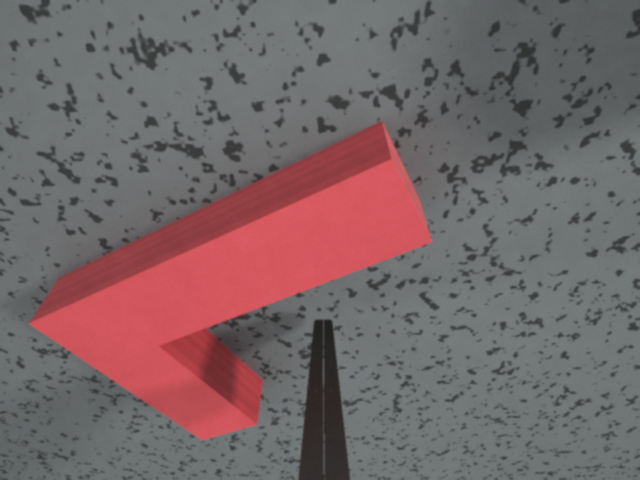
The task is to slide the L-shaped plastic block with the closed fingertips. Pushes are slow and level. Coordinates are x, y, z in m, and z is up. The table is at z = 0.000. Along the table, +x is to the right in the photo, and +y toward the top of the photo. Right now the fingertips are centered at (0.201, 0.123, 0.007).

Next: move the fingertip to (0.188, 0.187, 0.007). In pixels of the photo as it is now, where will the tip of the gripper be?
(266, 138)

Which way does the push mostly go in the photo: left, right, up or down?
up

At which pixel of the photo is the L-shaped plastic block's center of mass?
(208, 305)

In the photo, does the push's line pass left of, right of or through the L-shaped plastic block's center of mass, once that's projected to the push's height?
Right of it

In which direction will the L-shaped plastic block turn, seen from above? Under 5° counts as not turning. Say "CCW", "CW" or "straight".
CCW
